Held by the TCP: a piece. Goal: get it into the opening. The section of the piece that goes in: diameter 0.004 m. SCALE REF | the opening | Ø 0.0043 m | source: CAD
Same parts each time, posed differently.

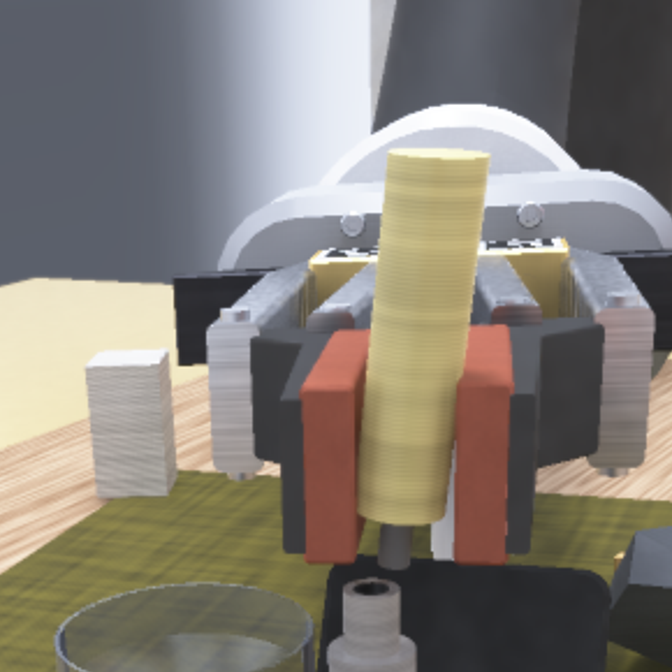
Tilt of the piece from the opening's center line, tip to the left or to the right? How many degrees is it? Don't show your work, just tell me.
left, 6.0°

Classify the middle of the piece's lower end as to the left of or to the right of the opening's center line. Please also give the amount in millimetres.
right, 2.7 mm

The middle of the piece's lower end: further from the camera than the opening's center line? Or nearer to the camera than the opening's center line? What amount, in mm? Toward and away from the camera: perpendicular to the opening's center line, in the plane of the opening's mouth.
further, 0.6 mm

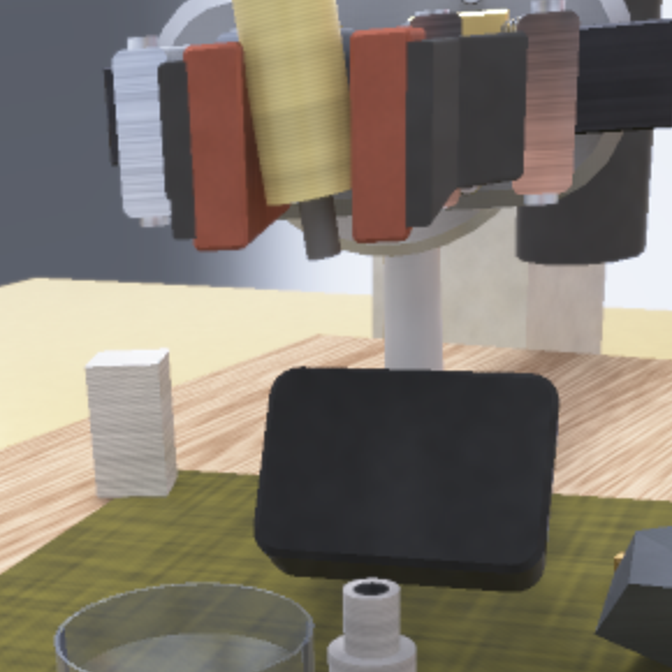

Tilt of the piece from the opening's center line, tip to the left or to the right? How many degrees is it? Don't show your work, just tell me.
right, 7.9°

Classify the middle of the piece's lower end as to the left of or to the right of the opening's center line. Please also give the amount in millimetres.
left, 4.9 mm

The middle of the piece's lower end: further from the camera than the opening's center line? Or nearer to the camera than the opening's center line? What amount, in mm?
further, 4.2 mm

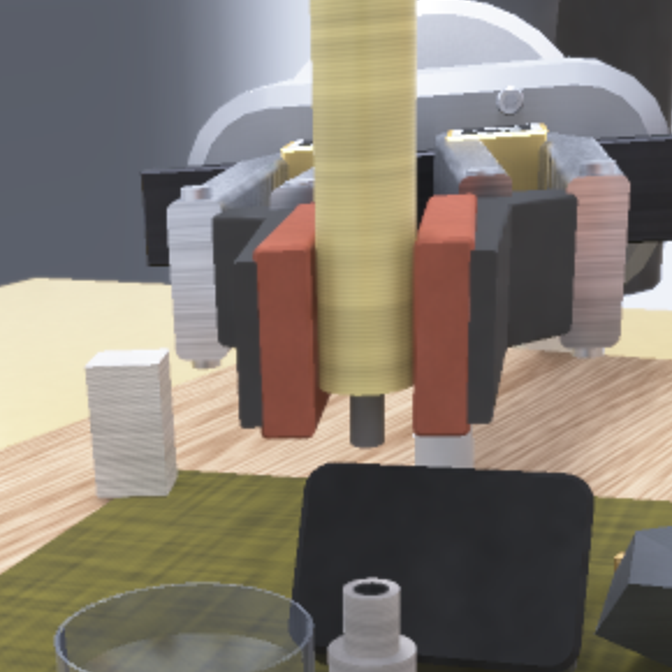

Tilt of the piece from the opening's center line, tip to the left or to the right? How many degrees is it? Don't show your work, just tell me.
0.0°

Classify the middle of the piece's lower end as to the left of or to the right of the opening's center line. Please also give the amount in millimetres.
left, 0.3 mm

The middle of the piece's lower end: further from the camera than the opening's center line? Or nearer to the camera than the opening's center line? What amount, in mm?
nearer, 1.9 mm

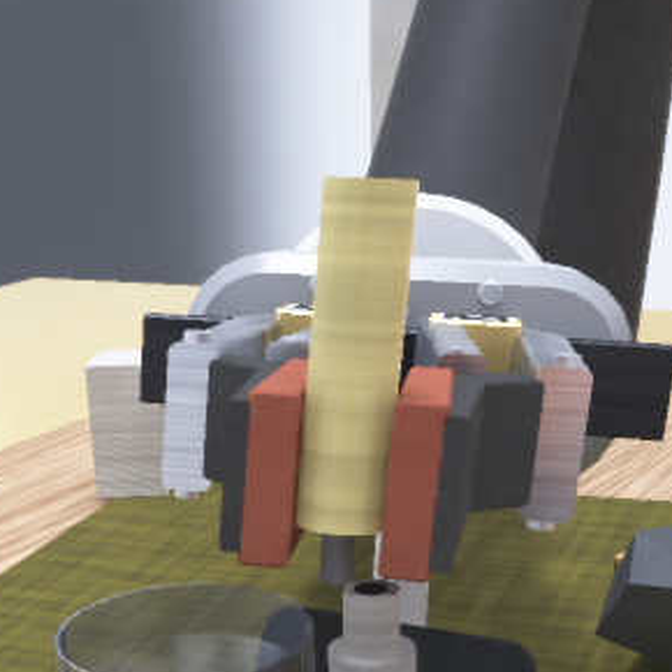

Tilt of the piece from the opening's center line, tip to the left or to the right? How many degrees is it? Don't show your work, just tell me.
left, 6.1°

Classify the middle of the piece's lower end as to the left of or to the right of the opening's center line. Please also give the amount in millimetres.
left, 4.6 mm

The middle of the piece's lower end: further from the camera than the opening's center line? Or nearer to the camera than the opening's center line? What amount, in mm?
further, 2.1 mm

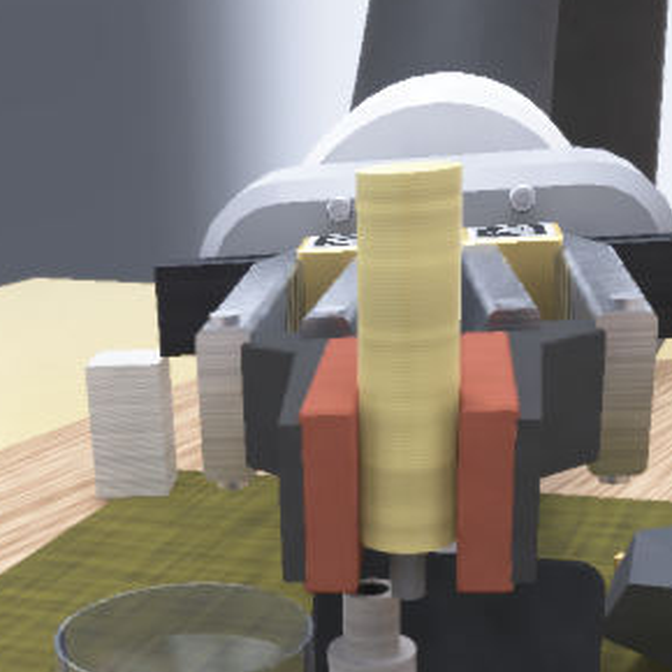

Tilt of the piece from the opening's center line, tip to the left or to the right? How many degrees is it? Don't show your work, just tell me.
0.0°

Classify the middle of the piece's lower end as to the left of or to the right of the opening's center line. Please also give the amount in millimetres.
right, 4.4 mm

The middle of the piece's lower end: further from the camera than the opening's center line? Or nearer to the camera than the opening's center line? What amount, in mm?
nearer, 7.4 mm

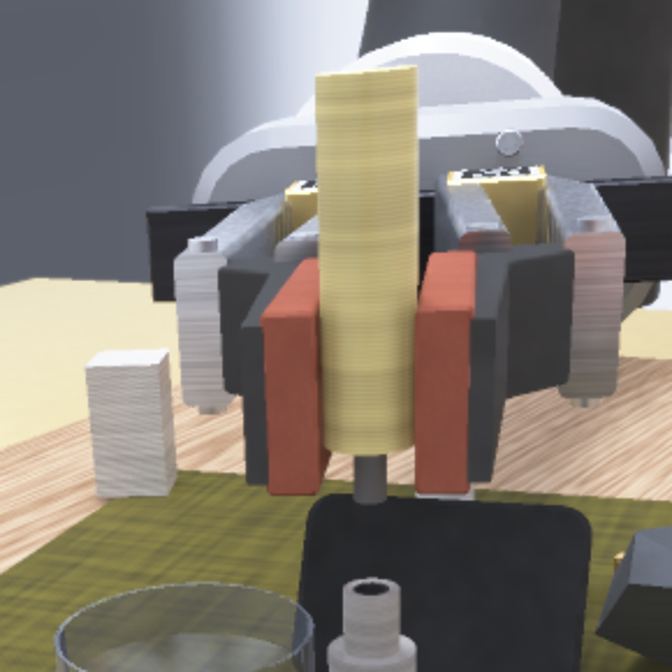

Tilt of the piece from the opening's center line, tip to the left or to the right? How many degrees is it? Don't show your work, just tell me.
0.0°

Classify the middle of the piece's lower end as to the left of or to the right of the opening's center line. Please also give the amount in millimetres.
0.0 mm

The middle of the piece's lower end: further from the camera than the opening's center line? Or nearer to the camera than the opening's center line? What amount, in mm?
0.0 mm

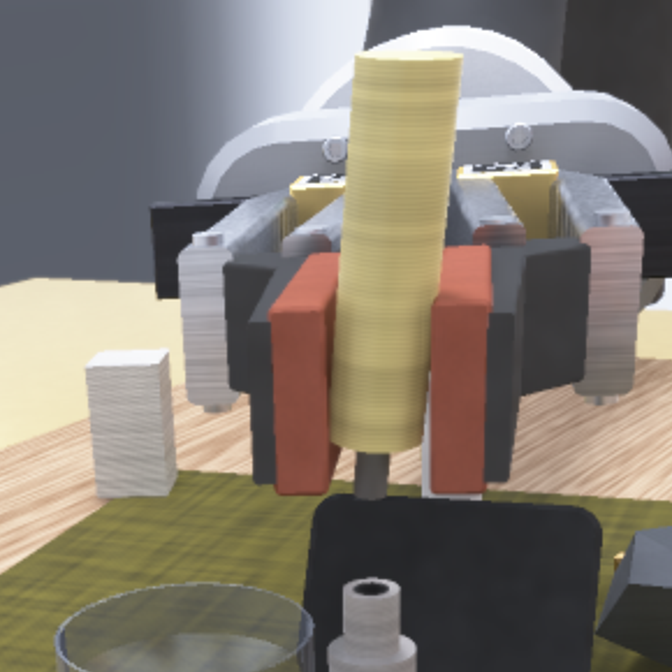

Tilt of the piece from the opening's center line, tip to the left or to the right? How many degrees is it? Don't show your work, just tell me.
left, 5.2°

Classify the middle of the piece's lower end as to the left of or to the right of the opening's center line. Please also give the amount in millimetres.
left, 0.1 mm

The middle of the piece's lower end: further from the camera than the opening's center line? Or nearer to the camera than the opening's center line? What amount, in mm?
nearer, 2.9 mm

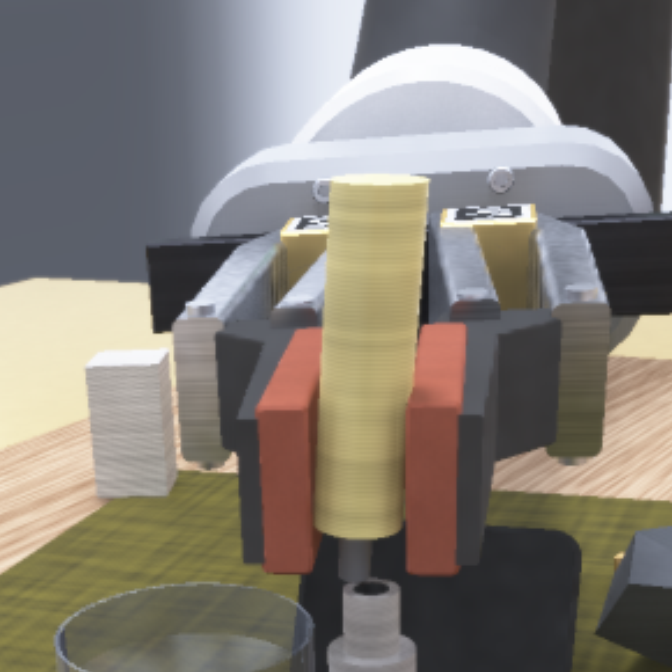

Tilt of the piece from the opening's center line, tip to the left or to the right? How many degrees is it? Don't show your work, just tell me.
left, 4.2°

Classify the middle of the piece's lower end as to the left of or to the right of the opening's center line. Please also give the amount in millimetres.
left, 2.2 mm

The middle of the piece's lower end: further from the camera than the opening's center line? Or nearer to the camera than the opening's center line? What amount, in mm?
further, 3.6 mm
